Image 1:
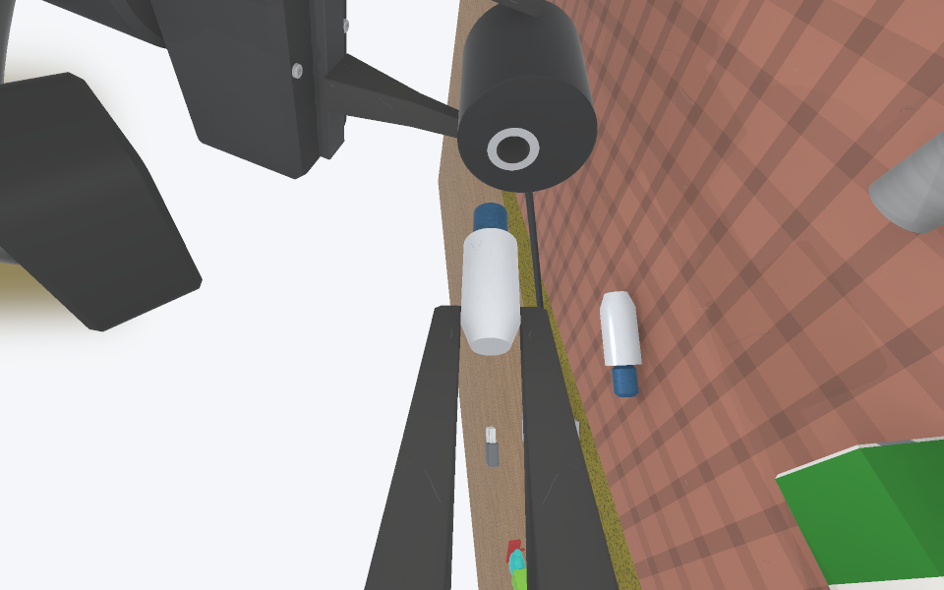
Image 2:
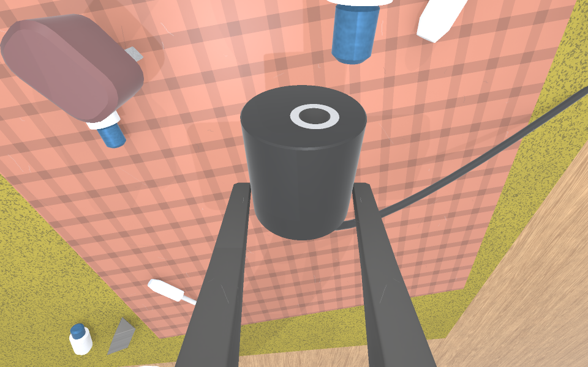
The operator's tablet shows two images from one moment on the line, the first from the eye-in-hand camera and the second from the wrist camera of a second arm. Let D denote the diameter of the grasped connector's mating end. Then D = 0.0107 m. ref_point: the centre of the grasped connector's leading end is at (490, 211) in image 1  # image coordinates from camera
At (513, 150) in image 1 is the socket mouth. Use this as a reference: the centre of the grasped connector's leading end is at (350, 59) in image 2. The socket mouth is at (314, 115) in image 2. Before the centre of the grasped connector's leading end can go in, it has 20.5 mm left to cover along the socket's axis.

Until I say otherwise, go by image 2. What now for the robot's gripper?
Move the grasped connector 9.2 mm left and 4.0 mm away from the camera. Then guide it straight in.
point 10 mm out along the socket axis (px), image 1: (514, 171)
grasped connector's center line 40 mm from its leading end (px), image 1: (490, 322)
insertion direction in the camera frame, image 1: [0.02, -0.84, 0.54]
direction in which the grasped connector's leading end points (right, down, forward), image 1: [0.02, -0.84, 0.54]
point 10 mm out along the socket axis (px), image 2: (316, 87)
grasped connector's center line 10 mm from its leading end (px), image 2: (356, 18)
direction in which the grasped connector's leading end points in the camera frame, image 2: [0.00, 0.72, 0.69]
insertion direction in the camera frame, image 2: [0.00, 0.72, 0.69]
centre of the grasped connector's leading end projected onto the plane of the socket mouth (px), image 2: (341, 123)
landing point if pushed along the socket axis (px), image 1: (490, 166)
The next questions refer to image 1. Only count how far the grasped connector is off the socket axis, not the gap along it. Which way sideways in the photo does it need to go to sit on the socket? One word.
right
